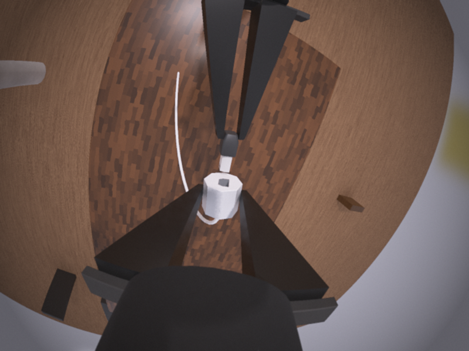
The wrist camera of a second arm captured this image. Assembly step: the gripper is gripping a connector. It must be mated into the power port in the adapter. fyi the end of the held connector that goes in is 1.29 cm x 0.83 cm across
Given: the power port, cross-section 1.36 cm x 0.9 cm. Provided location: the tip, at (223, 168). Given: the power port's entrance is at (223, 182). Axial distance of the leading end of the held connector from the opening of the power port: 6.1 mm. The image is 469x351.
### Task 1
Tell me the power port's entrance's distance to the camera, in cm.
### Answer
16.8 cm
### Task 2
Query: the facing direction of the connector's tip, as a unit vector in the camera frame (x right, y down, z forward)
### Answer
[-0.20, 0.87, 0.45]
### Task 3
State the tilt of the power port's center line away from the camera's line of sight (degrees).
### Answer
60 degrees
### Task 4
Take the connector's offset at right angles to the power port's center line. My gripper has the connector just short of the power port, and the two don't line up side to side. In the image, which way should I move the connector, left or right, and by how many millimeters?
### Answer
Right, 1.8 mm
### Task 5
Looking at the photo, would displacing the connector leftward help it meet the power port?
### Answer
No
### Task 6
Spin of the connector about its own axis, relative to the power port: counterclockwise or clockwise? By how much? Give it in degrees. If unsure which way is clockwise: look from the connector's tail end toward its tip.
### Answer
Can't tell exactly from this view: probably between 4 degrees clockwise and 29 degrees counterclockwise. A closer look or another angle would help.
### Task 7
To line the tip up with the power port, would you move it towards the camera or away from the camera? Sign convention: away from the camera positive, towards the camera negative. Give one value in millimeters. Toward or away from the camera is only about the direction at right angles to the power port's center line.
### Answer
-14.8
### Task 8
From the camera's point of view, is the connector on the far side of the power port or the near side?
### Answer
The far side
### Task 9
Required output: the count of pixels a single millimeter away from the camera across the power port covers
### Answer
0.6
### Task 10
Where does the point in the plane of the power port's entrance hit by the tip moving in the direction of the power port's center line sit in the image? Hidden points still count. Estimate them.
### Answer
(222, 174)
